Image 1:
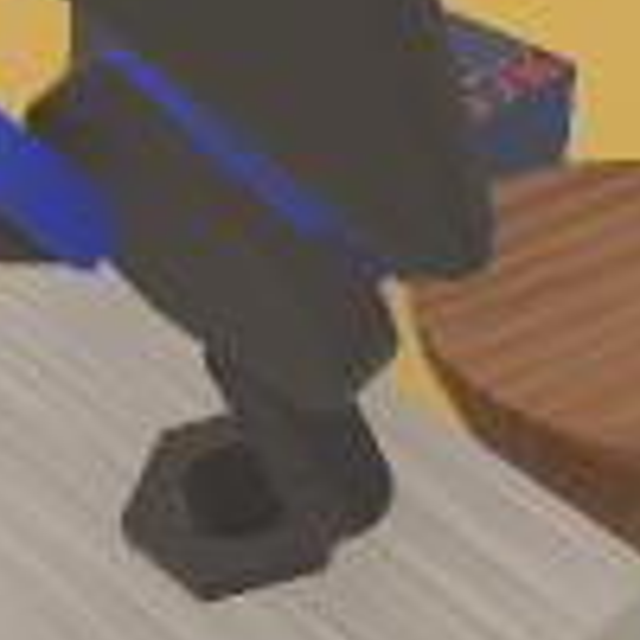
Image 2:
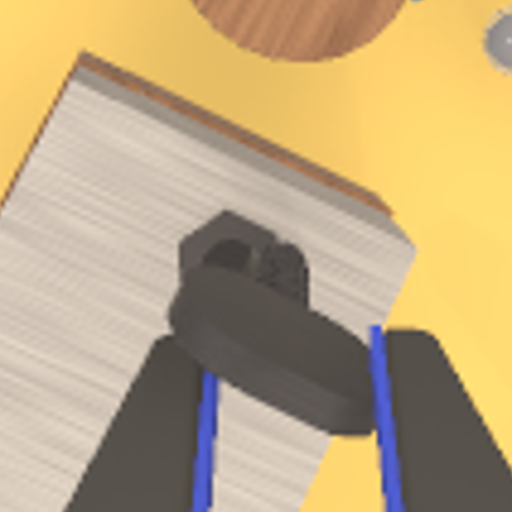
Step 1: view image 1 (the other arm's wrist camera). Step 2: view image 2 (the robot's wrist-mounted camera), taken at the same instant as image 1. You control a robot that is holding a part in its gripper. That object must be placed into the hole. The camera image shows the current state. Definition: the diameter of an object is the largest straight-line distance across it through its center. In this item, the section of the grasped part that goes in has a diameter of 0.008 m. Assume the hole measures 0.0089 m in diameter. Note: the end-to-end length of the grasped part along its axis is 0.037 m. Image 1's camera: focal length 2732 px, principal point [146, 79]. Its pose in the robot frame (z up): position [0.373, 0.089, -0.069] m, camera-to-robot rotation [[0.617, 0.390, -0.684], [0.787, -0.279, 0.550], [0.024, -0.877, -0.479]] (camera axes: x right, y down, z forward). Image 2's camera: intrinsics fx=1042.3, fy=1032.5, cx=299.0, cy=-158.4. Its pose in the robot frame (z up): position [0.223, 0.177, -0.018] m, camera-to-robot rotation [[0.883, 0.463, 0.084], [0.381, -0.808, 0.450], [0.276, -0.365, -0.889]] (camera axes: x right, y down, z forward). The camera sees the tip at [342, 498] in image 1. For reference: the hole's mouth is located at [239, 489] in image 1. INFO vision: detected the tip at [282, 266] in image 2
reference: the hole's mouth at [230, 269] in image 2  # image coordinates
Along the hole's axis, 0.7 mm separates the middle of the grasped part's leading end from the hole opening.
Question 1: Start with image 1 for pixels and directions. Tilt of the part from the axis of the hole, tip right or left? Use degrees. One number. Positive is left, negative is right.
-9
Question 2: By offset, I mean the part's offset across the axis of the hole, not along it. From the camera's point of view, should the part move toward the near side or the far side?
Toward the far side.
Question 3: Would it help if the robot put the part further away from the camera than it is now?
Yes
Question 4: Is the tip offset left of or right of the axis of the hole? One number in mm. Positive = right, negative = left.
+6.7
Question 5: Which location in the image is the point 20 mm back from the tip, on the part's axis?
[241, 306]
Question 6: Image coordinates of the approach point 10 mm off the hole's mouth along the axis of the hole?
[210, 392]
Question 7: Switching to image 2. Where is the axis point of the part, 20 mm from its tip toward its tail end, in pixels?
[281, 323]
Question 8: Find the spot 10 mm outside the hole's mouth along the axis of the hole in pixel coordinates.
[235, 291]
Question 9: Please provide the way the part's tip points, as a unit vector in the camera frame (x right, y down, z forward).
[-0.01, 0.03, 1.00]
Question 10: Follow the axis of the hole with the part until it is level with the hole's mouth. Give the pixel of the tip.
[281, 265]
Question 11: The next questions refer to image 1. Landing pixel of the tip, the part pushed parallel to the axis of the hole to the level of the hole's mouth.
[344, 505]
